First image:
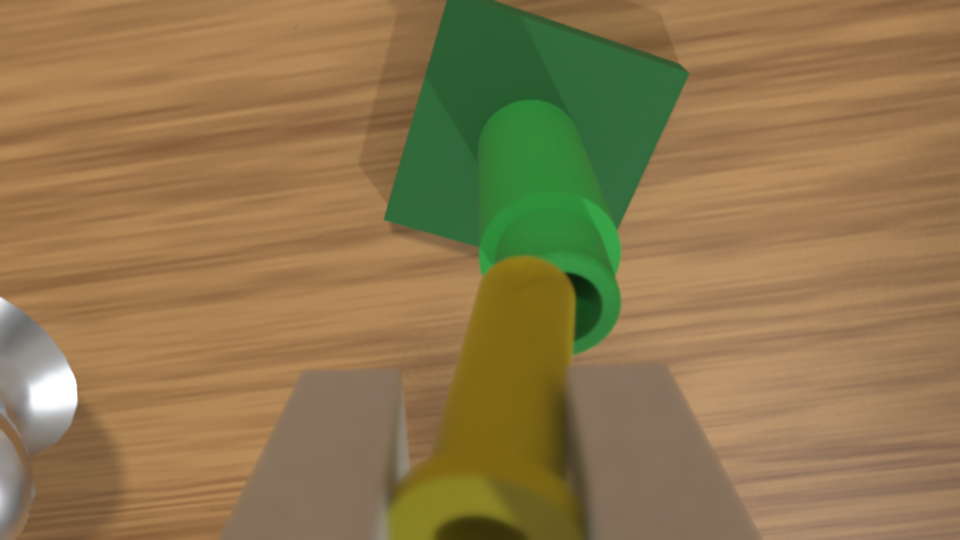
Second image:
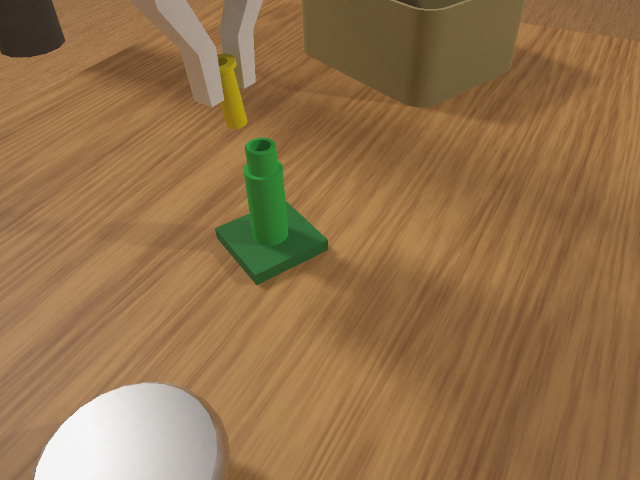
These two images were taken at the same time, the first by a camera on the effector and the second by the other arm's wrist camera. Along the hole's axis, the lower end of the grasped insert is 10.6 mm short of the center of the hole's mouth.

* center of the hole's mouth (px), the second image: (260, 145)
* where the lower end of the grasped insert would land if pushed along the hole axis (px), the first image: (519, 246)

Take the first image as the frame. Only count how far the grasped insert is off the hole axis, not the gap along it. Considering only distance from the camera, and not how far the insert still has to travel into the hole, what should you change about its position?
Move it farther from the camera

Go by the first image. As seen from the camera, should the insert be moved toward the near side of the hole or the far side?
far
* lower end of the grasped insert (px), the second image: (236, 122)
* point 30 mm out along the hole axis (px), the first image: (602, 529)
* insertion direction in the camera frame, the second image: [0.02, 0.74, 0.67]

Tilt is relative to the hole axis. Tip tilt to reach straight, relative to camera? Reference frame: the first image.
2° toward the camera.

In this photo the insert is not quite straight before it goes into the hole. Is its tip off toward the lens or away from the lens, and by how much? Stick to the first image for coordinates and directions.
Away from the lens, 2°
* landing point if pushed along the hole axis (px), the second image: (240, 144)
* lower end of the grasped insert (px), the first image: (525, 299)
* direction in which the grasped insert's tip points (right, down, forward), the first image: [0.14, -0.47, 0.87]
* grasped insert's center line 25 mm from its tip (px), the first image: (490, 509)
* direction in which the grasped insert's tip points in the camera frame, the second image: [0.12, 0.66, 0.75]
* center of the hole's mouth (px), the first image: (559, 308)
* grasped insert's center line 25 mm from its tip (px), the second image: (221, 69)
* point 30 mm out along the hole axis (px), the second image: (252, 79)
